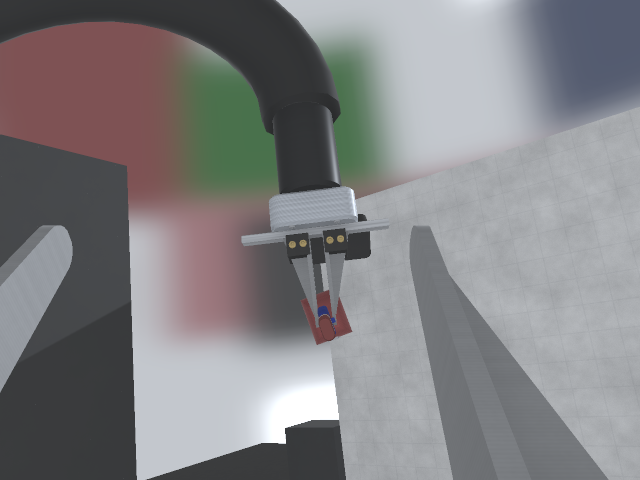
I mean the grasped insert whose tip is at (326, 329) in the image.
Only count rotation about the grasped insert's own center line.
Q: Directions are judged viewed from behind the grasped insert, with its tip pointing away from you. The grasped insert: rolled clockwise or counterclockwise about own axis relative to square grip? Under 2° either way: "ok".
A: Clockwise
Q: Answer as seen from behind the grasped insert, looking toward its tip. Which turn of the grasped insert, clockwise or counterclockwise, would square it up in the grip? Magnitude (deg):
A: 14° counterclockwise
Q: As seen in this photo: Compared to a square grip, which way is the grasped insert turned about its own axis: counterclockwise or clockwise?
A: Counterclockwise
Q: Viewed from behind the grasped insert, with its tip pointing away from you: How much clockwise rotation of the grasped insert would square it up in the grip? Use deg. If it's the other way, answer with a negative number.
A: -14
